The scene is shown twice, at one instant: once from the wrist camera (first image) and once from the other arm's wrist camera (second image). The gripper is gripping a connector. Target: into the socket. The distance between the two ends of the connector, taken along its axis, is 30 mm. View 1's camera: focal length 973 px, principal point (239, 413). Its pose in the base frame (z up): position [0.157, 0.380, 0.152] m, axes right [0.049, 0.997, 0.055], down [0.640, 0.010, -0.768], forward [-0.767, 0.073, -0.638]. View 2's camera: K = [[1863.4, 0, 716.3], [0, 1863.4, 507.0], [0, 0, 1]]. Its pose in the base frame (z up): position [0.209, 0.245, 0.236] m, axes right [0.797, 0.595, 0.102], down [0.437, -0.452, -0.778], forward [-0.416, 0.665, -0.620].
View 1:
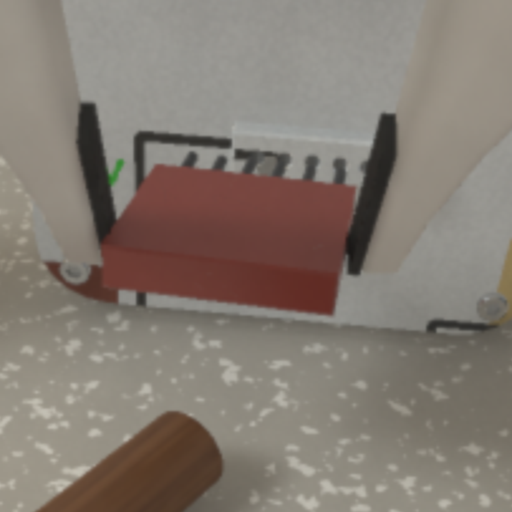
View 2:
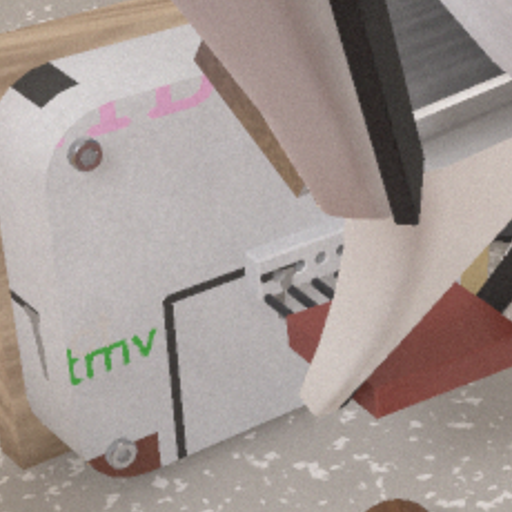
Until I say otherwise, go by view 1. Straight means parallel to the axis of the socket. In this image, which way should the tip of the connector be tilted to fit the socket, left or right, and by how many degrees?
Left, 6 degrees

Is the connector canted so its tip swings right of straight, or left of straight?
Right

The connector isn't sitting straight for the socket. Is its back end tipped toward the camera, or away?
Toward

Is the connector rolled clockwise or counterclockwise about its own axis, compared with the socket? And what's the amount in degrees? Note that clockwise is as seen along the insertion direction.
1° counterclockwise

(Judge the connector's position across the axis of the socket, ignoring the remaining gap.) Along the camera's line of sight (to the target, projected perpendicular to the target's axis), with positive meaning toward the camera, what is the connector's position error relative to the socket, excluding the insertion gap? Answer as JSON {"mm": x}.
{"mm": 3.4}

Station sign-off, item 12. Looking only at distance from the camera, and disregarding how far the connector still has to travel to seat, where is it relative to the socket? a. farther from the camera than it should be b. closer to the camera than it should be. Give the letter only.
b

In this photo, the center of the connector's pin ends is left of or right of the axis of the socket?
Left

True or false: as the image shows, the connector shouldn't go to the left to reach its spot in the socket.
True
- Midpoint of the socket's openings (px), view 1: (326, 164)
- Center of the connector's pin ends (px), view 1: (266, 165)
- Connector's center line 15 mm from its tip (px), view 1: (244, 217)
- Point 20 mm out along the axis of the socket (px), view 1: (324, 243)
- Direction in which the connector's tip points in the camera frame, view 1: [0.17, -0.57, 0.81]
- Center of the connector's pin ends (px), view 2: (327, 278)
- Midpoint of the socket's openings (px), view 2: (332, 254)
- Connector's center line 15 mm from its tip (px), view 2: (388, 325)
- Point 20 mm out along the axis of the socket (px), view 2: (424, 318)
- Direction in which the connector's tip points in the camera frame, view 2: [-0.65, -0.47, 0.60]
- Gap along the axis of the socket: 8.9 mm
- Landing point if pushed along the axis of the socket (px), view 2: (287, 250)
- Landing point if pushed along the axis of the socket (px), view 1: (270, 134)

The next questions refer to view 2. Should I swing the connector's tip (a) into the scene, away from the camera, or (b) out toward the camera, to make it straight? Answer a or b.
b
